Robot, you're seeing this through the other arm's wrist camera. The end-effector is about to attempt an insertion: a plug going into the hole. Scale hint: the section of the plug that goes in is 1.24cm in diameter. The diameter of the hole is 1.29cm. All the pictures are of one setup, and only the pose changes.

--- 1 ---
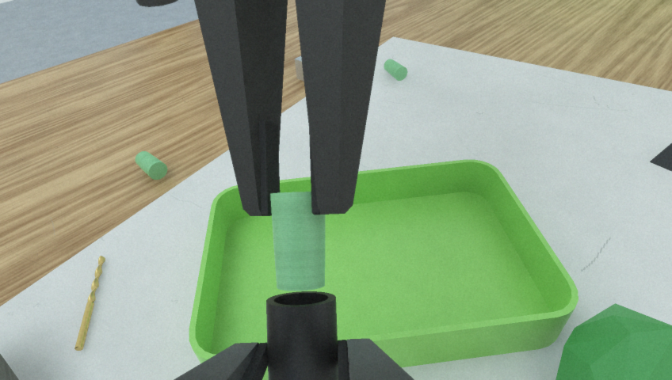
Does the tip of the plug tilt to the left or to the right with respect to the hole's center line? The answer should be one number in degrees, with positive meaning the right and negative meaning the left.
0
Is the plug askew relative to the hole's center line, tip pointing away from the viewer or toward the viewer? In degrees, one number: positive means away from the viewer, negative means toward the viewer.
0
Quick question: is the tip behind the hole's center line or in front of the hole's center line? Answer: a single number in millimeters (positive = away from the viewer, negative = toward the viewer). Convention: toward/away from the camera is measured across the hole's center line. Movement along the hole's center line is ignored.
0
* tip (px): [301, 286]
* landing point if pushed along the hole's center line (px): [301, 298]

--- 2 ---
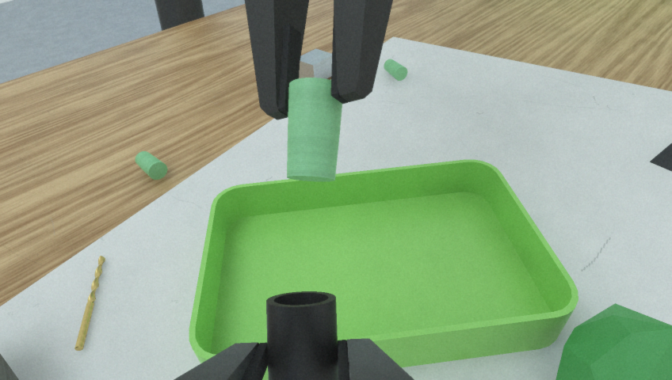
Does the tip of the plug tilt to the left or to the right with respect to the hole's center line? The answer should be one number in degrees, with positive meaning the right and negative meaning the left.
-5
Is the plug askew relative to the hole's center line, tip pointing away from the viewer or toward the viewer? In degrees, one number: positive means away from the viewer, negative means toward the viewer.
-2
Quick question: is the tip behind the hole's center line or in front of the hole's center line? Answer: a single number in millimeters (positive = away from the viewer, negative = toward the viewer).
-2
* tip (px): [310, 178]
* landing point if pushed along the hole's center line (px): [314, 300]

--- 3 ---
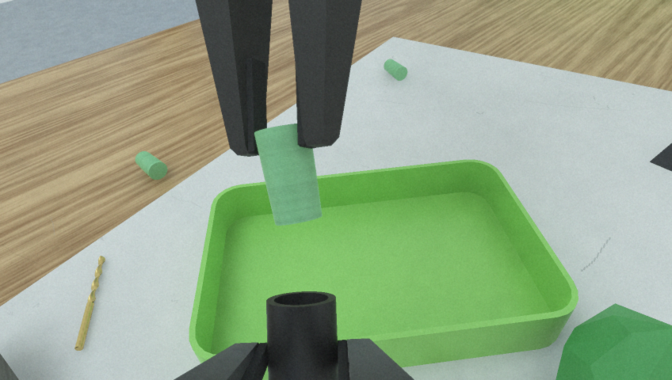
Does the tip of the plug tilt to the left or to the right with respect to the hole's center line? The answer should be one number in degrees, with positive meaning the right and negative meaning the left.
9
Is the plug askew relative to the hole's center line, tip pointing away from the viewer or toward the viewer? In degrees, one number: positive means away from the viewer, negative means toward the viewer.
5
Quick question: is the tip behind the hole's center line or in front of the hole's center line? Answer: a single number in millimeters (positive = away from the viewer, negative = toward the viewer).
0
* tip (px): [298, 220]
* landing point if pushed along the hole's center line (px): [301, 298]

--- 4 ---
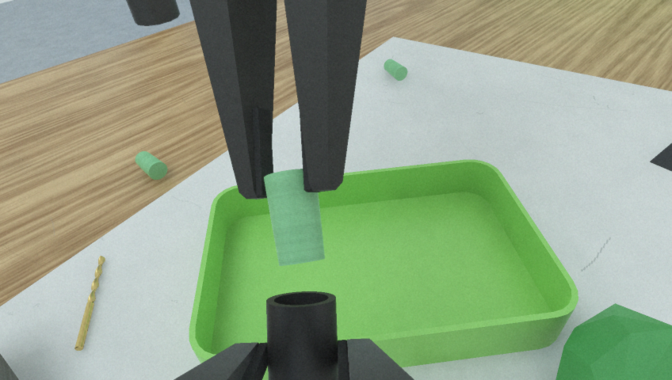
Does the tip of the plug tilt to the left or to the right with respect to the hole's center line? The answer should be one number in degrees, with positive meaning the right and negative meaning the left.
6
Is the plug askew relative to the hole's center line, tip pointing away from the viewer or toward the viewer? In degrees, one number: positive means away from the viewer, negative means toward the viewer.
-5
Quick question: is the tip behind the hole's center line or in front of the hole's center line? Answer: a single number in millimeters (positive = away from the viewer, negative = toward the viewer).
3
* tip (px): [302, 262]
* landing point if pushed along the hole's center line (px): [303, 295]

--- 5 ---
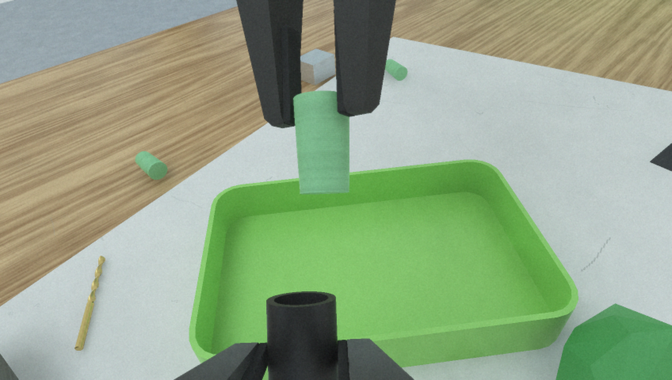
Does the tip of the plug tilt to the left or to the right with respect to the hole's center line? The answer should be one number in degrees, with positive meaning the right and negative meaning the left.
0
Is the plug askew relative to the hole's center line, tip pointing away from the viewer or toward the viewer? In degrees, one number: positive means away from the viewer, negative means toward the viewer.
0
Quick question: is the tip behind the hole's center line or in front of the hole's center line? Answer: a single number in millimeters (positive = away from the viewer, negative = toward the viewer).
-4
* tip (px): [324, 193]
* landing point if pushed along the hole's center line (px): [328, 301]

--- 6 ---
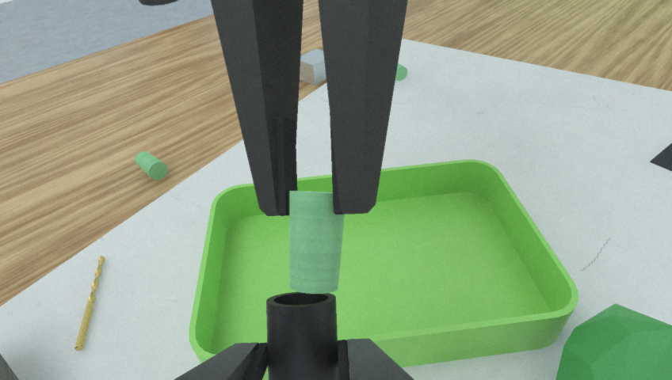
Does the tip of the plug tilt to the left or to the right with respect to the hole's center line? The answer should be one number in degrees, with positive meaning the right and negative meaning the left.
-4
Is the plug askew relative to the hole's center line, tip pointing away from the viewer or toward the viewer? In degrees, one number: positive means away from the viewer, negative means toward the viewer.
4
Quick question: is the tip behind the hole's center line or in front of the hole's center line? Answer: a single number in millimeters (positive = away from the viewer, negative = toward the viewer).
-2
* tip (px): [313, 287]
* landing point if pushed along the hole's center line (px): [314, 300]

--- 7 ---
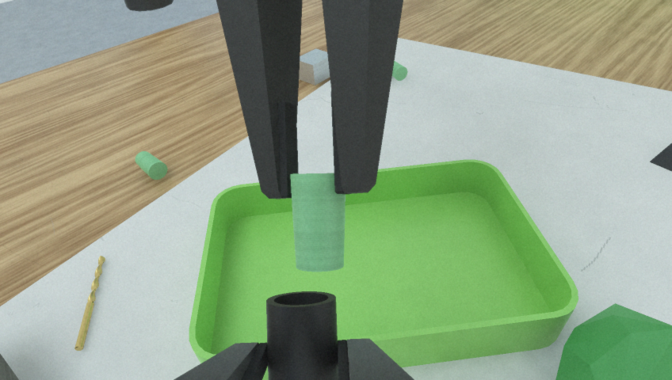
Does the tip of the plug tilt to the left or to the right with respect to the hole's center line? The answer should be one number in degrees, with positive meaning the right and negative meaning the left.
-1
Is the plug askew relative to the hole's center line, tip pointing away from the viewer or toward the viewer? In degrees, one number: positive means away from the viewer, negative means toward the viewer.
4
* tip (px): [320, 266]
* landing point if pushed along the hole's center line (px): [321, 297]

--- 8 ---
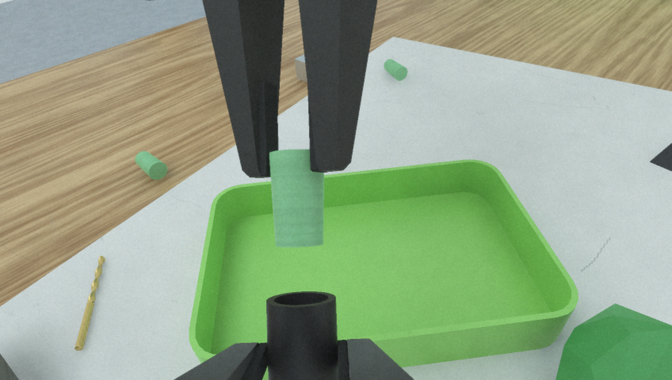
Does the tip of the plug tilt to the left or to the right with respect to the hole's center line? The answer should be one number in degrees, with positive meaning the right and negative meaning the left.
0
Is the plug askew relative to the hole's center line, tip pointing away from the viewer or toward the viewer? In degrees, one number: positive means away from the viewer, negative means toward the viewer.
0
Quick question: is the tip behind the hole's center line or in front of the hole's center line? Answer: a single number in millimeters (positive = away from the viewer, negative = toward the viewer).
0
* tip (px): [299, 245]
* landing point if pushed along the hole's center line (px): [301, 298]
